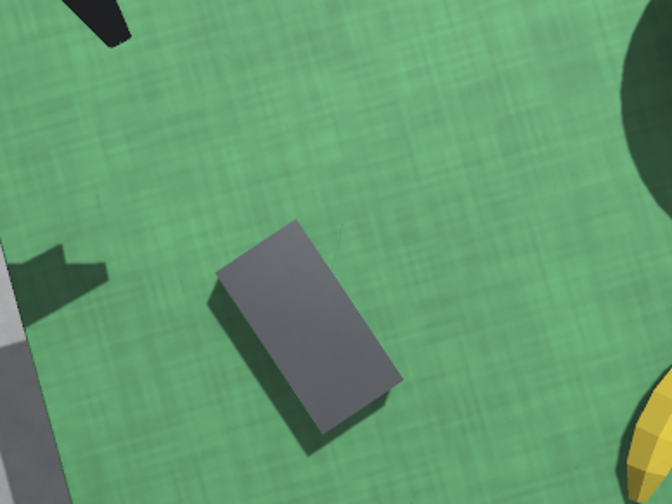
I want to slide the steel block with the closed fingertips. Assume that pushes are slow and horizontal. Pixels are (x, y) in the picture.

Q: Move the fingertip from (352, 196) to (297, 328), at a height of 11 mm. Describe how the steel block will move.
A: It slides, and turns counterclockwise by about 20° (seen from above).
